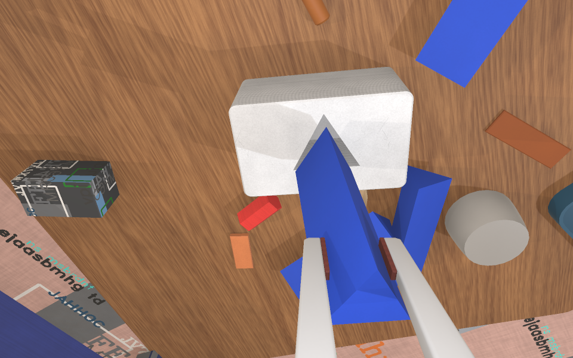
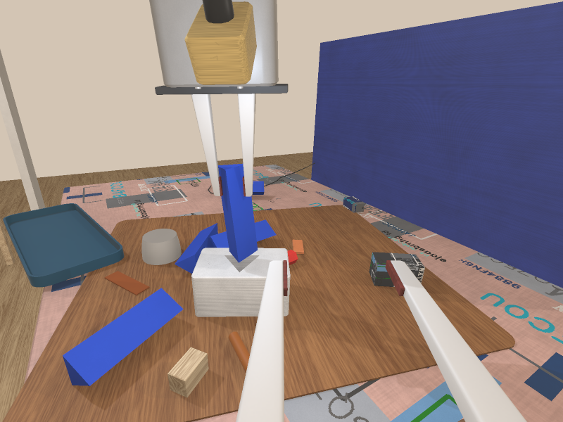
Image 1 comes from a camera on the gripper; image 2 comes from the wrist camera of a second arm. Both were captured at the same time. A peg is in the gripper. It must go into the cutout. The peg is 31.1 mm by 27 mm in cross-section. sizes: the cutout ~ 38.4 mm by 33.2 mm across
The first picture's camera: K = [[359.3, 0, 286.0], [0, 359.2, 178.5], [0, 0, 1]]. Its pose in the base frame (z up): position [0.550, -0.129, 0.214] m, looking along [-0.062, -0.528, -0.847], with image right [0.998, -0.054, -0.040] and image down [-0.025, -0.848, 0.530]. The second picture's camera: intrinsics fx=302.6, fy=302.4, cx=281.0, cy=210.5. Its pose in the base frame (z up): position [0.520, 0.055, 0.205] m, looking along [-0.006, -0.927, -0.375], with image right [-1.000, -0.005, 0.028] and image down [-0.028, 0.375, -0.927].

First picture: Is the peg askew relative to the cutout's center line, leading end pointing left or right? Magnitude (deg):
left, 6°
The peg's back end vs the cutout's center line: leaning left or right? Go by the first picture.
right
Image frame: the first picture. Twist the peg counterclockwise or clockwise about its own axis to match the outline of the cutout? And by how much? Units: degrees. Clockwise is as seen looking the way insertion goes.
counterclockwise, 6°
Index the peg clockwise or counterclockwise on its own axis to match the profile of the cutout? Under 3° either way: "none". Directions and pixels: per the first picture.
counterclockwise
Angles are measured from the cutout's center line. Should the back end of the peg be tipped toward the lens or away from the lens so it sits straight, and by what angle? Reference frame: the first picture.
Toward the lens, 4°
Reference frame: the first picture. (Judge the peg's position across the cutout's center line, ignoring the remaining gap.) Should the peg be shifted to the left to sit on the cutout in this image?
No
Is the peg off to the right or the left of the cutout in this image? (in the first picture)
The left
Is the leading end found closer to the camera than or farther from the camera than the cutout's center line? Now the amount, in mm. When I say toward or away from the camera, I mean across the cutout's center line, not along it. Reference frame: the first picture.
closer, 0.8 mm
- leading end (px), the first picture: (324, 156)
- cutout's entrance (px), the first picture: (325, 151)
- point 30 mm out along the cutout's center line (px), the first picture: (328, 179)
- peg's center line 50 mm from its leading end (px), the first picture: (342, 217)
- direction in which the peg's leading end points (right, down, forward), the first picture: [-0.07, -0.57, 0.82]
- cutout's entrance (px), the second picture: (241, 260)
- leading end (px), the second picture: (242, 254)
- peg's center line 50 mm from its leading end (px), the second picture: (235, 209)
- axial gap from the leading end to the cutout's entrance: 7.8 mm
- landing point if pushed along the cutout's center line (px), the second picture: (242, 261)
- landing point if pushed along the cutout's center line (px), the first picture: (323, 149)
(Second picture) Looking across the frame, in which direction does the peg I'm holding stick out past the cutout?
To the right.
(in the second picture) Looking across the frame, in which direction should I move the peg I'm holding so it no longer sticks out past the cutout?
To the left.
